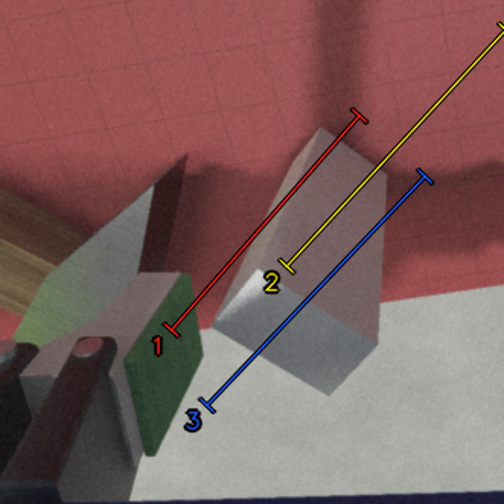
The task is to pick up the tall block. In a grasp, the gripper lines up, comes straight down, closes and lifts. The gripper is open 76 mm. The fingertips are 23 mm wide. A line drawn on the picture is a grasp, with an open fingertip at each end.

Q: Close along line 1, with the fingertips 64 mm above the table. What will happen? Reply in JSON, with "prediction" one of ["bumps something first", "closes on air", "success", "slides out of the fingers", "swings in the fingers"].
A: {"prediction": "success"}
